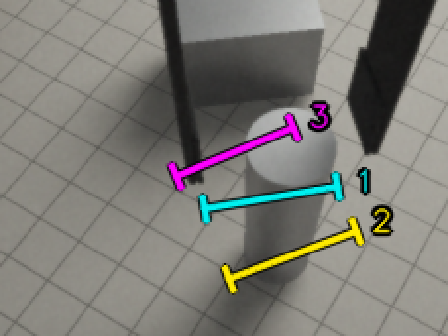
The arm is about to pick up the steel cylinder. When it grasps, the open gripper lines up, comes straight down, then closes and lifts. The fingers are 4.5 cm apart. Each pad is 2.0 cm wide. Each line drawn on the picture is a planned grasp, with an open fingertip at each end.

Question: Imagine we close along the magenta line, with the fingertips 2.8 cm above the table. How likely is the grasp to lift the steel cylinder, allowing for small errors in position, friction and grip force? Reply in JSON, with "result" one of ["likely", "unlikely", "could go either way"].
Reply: {"result": "unlikely"}
